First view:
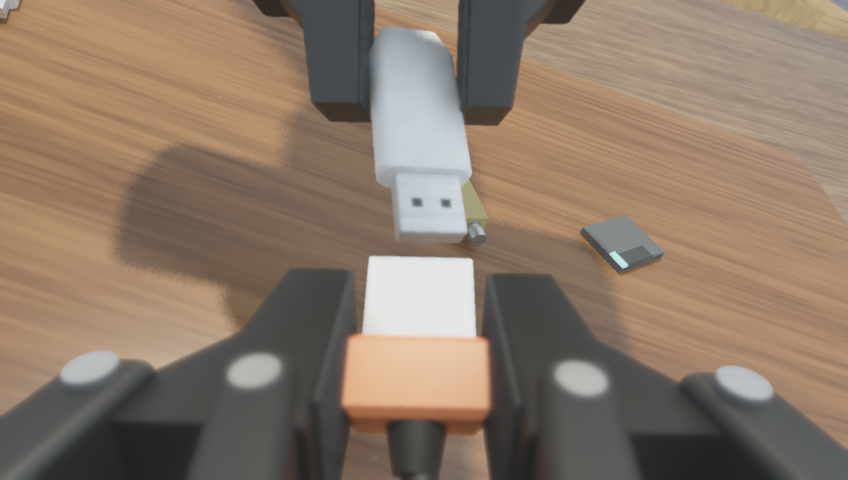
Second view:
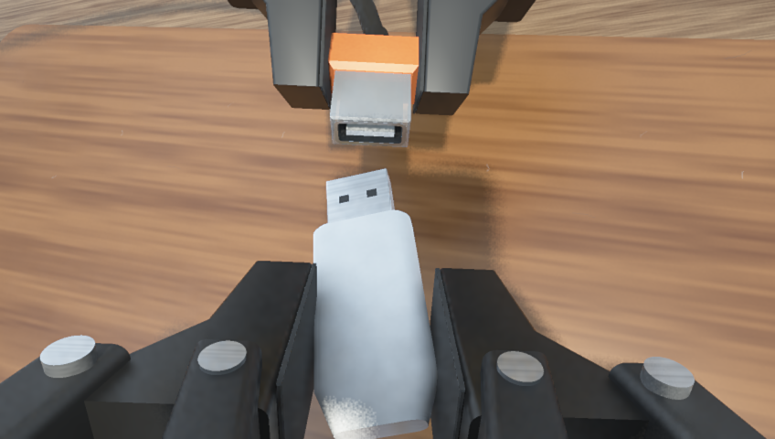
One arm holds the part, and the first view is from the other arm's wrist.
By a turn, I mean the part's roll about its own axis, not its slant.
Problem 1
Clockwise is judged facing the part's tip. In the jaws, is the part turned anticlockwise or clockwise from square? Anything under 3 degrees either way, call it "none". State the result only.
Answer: clockwise
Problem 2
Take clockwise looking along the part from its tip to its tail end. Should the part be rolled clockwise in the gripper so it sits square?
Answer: no
